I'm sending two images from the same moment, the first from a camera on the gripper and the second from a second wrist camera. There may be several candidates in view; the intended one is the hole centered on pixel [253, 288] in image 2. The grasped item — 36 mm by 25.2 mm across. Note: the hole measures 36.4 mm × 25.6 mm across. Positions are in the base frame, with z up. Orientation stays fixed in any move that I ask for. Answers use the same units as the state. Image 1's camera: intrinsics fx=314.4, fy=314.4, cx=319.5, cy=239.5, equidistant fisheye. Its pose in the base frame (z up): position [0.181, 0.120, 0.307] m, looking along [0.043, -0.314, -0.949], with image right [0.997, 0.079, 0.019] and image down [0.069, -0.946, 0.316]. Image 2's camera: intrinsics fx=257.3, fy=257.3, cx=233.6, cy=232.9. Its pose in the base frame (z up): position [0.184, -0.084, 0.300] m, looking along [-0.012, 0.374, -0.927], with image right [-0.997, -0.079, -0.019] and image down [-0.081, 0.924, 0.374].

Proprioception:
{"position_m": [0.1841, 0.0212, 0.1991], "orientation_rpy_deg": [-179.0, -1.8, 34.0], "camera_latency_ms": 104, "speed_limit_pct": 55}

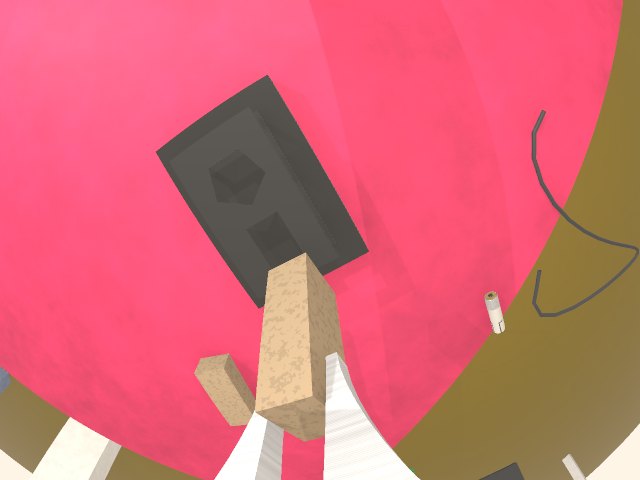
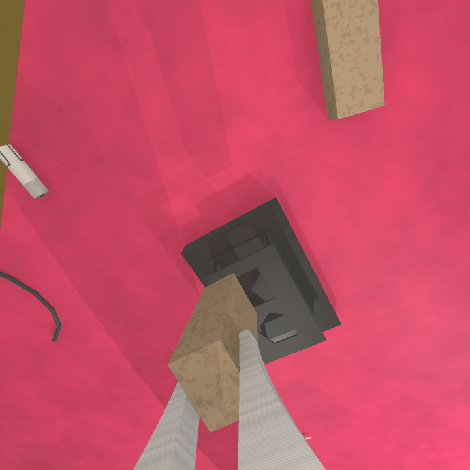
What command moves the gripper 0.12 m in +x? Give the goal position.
[0.3041, 0.0212, 0.1991]
